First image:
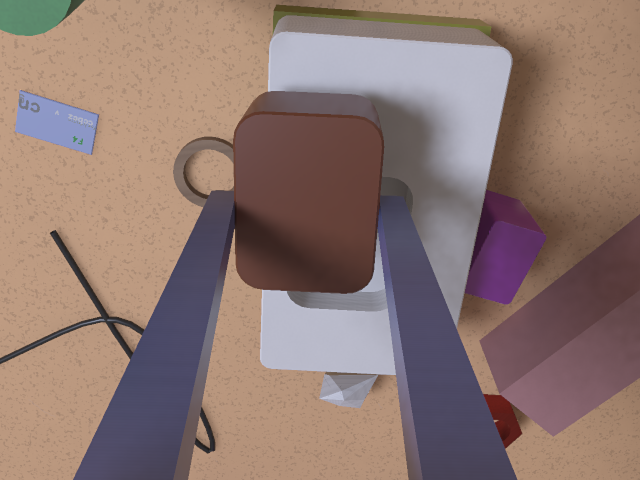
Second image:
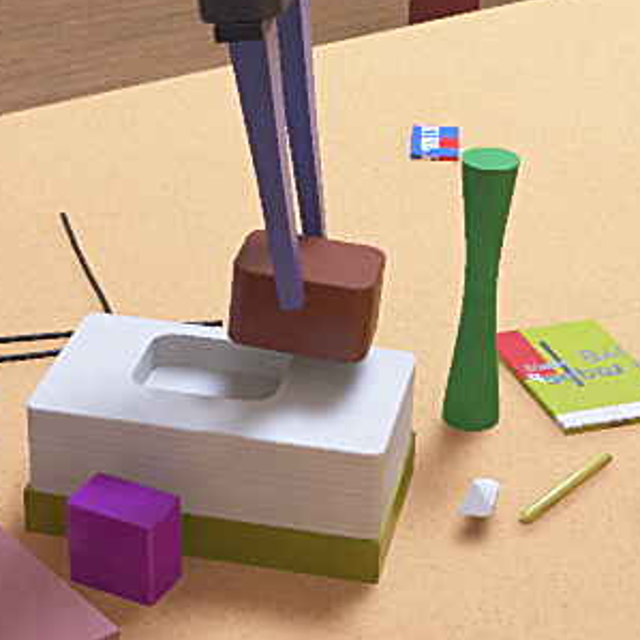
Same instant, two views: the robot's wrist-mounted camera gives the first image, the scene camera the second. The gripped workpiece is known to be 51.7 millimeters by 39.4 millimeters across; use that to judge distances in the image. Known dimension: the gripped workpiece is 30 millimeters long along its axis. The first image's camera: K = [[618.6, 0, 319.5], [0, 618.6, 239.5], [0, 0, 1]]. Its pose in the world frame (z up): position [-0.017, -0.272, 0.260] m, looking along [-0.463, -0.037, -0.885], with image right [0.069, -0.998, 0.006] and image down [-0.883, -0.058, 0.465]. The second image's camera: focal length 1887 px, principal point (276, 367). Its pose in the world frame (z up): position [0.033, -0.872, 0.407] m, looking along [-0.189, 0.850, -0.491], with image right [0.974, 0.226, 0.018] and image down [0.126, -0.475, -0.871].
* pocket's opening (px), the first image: (347, 246)
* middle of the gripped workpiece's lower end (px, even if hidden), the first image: (311, 175)
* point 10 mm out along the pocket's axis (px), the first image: (348, 260)
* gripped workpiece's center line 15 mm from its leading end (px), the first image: (309, 191)
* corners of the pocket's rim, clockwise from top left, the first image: (291, 171), (416, 178), (396, 312), (285, 306)
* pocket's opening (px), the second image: (212, 366)
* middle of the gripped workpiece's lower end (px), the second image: (302, 331)
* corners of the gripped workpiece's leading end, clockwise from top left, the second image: (246, 299), (378, 321), (362, 366), (224, 342)
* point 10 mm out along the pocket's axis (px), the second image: (212, 342)
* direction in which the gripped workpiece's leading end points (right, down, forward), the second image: [-0.09, 0.88, 0.46]
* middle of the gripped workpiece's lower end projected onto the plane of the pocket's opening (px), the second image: (302, 357)
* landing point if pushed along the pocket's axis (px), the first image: (311, 162)

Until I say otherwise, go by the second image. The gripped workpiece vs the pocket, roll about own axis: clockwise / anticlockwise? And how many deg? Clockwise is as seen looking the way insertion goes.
2° anticlockwise

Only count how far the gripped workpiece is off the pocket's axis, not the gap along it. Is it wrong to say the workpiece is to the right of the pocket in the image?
No

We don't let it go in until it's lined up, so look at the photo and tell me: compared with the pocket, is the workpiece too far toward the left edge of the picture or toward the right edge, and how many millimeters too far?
Toward the right edge, 32.9 mm

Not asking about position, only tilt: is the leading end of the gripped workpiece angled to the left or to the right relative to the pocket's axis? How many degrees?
4° left

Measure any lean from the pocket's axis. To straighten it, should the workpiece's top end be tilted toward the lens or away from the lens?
Toward the lens, 2 degrees.

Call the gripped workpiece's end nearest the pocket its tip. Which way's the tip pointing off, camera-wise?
Toward the camera.

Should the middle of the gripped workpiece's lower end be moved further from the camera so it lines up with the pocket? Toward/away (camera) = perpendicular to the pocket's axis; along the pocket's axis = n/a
no

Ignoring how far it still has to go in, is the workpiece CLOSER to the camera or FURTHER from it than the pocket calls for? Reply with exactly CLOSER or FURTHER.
FURTHER

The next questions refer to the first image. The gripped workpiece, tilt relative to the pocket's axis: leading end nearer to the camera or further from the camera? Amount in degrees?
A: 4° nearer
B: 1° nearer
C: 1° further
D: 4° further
D
